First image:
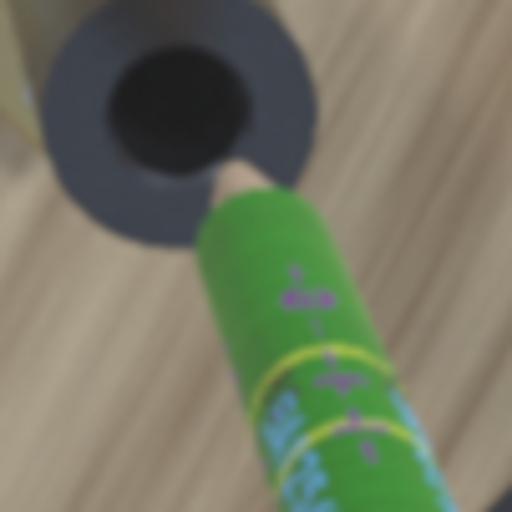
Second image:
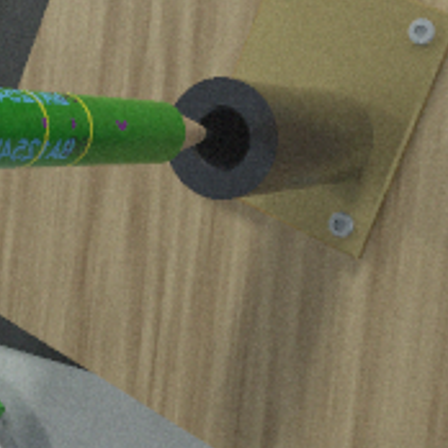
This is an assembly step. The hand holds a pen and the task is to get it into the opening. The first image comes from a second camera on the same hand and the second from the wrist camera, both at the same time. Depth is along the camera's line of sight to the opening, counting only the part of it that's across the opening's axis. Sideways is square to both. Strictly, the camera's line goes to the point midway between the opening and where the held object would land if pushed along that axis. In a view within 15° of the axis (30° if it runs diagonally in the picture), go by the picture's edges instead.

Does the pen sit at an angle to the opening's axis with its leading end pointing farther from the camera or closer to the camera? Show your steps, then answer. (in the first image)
If it were straight, the pen would be seen about 24° from end-on
It's seen about 22° from end-on
Its back end leans 24 - 22 = 2° closer to the camera, so its leading end points farther from the camera
=> Farther

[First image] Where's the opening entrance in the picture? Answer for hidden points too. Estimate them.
x=179, y=116

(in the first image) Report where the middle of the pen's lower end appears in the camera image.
x=227, y=159

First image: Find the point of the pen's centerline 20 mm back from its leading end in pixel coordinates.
x=275, y=281

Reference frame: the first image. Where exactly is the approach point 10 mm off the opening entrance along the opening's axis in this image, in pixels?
x=201, y=172

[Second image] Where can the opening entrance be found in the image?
x=220, y=138

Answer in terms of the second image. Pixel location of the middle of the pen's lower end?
x=209, y=133

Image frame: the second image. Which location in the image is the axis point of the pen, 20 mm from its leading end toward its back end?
x=142, y=131

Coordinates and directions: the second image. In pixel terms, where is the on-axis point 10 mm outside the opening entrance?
x=192, y=138

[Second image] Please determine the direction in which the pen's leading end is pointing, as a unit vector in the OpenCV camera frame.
[0.46, 0.03, 0.89]

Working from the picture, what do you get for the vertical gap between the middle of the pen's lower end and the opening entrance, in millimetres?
7.9

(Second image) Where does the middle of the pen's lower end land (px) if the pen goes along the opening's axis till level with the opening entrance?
x=231, y=133

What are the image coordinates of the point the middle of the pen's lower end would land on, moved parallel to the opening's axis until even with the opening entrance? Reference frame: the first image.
x=209, y=115
